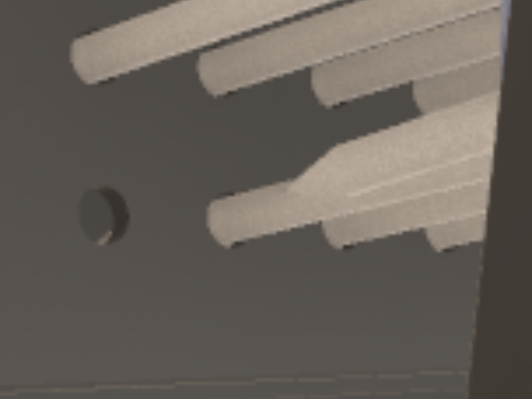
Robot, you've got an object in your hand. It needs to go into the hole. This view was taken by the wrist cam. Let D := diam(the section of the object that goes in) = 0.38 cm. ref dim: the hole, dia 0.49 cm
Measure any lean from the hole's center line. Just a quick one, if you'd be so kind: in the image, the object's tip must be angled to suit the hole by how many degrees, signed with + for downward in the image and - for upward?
-3°
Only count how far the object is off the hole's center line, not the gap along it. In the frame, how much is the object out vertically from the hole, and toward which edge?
2 mm, toward the bottom edge
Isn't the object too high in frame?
No
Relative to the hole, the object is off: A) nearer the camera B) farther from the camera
B
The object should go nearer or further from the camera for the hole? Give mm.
Nearer, 2 mm.
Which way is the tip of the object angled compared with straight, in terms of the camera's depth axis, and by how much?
Toward the camera, 3°
